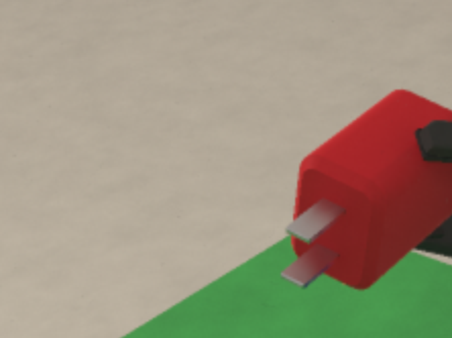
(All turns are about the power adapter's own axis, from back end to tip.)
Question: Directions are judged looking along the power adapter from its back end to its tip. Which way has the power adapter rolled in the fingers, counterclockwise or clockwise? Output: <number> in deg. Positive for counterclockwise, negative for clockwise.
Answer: -32

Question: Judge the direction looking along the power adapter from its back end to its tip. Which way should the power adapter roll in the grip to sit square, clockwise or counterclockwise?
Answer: Counterclockwise

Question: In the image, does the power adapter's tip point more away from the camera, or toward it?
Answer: Toward
